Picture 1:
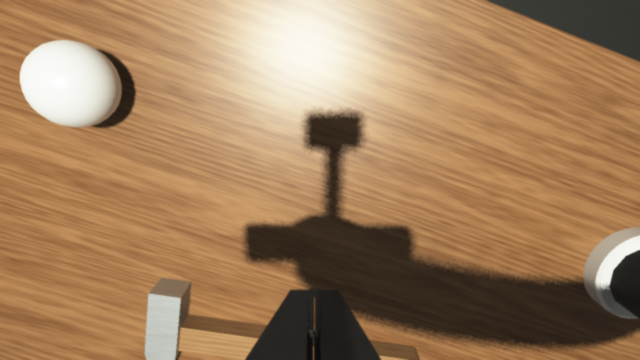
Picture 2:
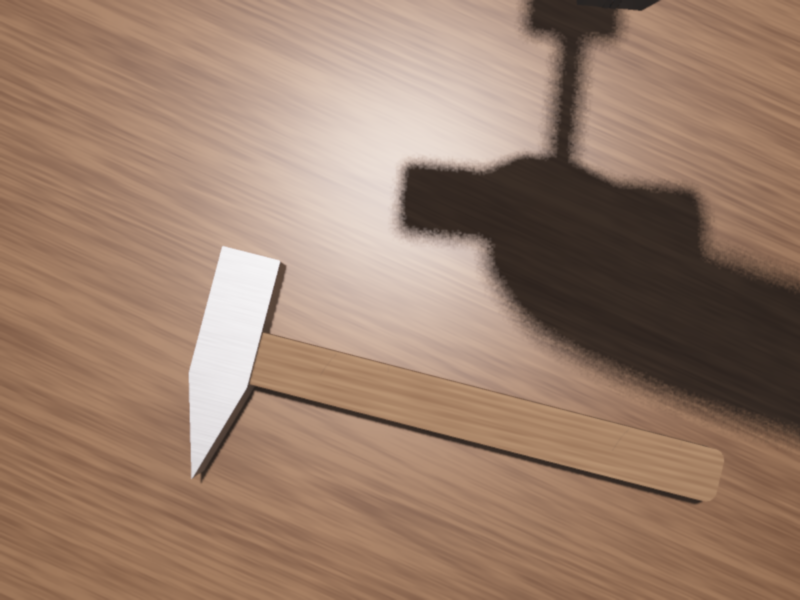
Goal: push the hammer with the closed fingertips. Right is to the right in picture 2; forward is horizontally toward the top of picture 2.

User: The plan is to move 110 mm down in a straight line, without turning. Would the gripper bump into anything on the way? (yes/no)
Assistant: no
